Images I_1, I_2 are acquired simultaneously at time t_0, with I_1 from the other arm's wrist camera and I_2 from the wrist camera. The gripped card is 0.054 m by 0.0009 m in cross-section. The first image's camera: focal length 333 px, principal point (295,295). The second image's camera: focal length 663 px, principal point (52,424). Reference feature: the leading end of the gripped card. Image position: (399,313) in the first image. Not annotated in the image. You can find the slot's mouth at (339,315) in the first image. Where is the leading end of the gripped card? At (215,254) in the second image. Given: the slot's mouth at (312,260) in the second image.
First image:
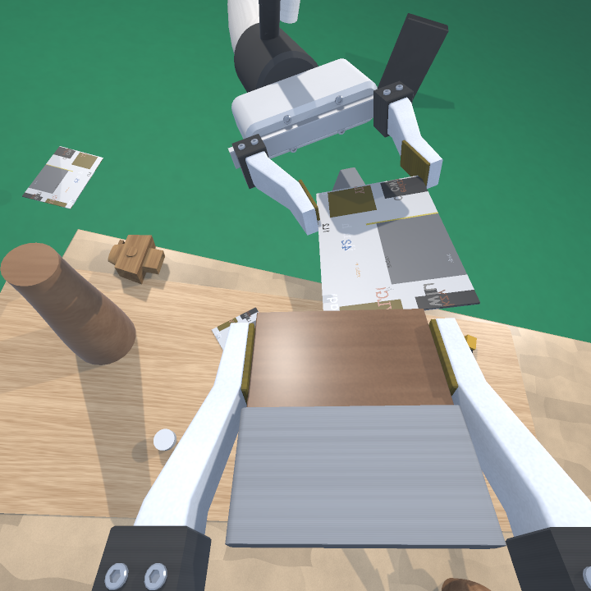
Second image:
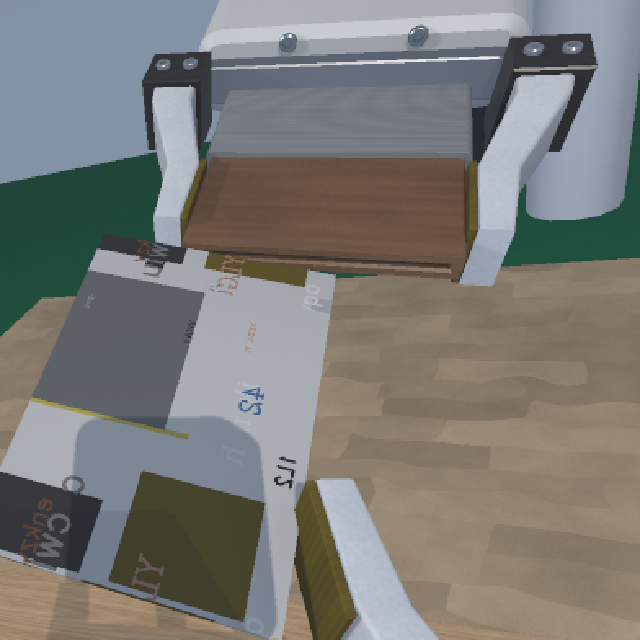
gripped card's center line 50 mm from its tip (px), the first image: (377,227)
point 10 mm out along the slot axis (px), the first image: (336,294)
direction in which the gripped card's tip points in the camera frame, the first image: [-0.01, 0.75, -0.66]
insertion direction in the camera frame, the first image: [-0.01, 0.75, -0.66]
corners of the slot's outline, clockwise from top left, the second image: (195,251), (446,265), (444,270), (195,255)
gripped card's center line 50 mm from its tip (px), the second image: (165,421)
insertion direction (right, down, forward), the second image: [0.32, -0.79, 0.53]
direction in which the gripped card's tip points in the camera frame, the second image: [0.32, -0.79, 0.53]
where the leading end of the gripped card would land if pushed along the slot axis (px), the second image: (215,253)
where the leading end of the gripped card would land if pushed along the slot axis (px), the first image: (399,313)

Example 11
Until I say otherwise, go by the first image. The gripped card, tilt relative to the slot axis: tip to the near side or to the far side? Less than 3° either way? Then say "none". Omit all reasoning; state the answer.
none

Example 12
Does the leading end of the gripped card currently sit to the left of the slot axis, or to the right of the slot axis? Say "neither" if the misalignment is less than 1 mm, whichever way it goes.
right

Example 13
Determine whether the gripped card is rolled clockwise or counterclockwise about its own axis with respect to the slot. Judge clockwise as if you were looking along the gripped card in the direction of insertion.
clockwise

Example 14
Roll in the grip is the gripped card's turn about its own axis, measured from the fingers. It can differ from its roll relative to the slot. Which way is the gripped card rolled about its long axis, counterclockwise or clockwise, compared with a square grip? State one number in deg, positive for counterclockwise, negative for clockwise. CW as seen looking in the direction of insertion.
1
